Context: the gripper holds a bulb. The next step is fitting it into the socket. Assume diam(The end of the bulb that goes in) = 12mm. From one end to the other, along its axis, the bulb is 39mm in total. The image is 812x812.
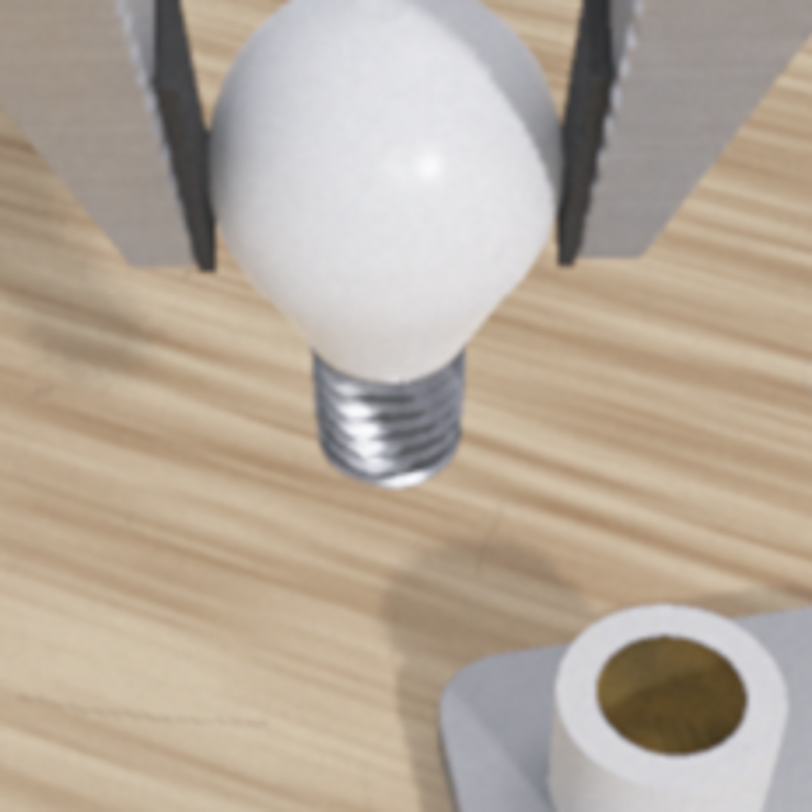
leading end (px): (389, 437)
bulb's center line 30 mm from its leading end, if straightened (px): (384, 121)
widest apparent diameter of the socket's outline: 155 px
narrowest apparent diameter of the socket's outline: 122 px
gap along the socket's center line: 19.1 mm
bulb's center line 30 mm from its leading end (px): (384, 121)

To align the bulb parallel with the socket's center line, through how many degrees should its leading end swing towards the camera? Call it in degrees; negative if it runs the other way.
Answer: 0
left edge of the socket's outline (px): (594, 688)

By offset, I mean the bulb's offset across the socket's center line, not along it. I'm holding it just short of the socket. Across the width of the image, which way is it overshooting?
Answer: To the left.

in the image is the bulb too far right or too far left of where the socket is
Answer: too far left
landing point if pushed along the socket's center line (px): (392, 590)
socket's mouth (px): (671, 694)
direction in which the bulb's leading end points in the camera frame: [0.01, 0.60, 0.80]

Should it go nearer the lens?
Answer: Yes

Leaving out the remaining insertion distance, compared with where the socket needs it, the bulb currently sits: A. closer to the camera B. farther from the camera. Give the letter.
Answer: B
